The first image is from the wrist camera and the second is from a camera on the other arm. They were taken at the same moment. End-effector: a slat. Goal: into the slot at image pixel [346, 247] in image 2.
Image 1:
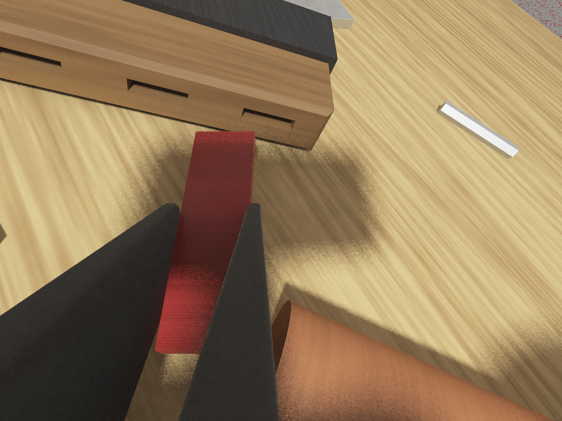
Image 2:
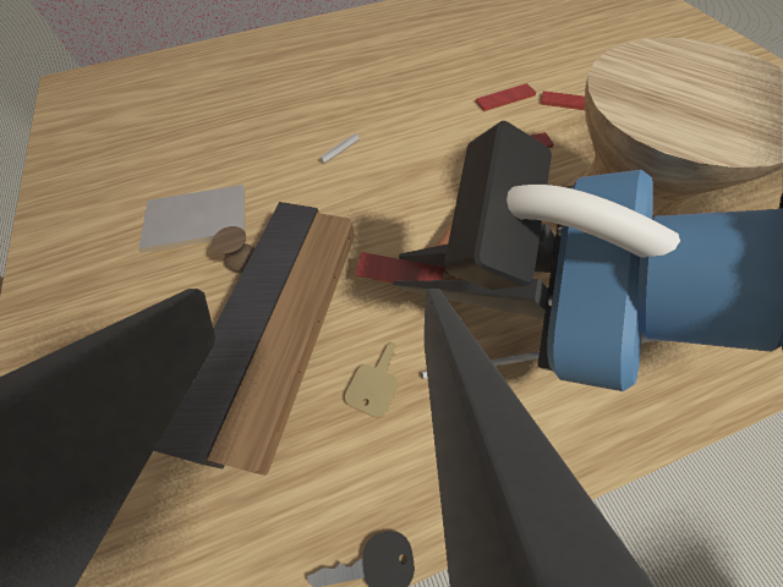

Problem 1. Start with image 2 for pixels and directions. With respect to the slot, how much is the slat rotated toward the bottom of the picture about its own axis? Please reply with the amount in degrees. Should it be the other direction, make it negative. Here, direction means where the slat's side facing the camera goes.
18

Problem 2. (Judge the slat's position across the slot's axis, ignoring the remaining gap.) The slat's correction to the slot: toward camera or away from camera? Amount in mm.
Away from camera, 8.3 mm.

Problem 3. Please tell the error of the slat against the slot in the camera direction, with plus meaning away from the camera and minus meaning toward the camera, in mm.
-8.3 mm

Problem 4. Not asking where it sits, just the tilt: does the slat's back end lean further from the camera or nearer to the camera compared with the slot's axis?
Further
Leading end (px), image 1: (226, 135)
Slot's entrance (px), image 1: (268, 119)
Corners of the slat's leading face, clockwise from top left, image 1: (195, 130), (254, 130), (255, 140), (198, 140)
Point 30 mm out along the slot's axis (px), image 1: (265, 196)
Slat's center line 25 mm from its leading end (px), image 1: (217, 211)
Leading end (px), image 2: (358, 263)
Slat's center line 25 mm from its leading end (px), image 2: (394, 270)
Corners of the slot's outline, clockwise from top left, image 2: (349, 236), (350, 240), (343, 259), (342, 255)
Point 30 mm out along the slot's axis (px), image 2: (388, 254)
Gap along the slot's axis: 12.7 mm
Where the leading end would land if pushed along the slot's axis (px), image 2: (340, 260)
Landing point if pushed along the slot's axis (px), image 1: (230, 105)

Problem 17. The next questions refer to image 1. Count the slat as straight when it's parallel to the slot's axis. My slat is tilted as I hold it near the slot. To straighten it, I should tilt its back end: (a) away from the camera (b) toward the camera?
b

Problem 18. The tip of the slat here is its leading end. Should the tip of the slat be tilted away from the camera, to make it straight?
Yes
